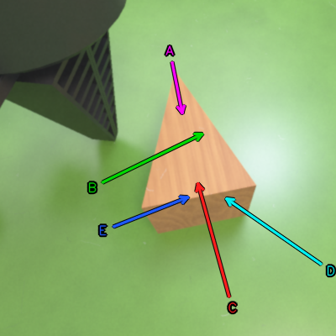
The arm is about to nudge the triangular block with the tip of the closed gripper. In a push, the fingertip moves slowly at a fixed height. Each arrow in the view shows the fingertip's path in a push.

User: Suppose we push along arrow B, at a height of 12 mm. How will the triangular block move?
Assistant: It slides, and turns clockwise by about 30° (seen from above).

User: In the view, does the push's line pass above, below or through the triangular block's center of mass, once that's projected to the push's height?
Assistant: Above it

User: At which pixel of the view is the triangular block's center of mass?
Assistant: [193, 167]

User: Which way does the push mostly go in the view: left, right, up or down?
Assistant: right

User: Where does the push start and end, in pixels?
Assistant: From [102, 182] to [202, 134]
